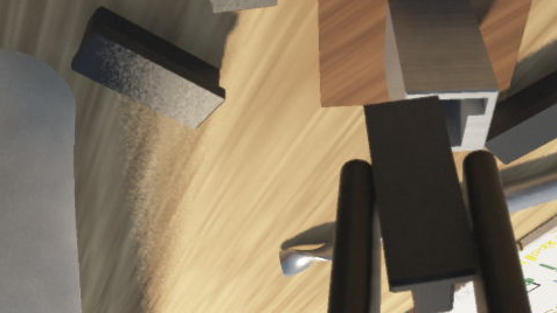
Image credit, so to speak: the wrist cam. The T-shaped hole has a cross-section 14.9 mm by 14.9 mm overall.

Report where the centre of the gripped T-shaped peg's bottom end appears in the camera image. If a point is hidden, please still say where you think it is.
[402, 121]
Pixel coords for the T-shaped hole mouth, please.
[447, 124]
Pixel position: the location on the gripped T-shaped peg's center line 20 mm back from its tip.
[419, 213]
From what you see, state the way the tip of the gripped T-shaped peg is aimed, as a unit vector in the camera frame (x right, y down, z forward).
[-0.12, -0.79, 0.60]
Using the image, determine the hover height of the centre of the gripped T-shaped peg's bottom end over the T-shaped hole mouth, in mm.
7.6
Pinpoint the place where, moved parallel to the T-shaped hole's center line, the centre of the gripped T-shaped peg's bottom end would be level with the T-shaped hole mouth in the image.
[397, 92]
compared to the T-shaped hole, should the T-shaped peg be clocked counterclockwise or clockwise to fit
clockwise
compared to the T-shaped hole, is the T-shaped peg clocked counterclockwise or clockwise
counterclockwise
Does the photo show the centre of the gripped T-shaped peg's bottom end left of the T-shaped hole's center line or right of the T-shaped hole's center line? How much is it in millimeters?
8.4 mm left
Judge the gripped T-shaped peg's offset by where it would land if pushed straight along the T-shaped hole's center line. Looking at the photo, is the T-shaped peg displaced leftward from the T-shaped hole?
Yes
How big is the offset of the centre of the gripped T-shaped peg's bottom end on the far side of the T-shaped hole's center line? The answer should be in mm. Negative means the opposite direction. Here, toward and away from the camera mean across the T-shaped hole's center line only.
-12.3
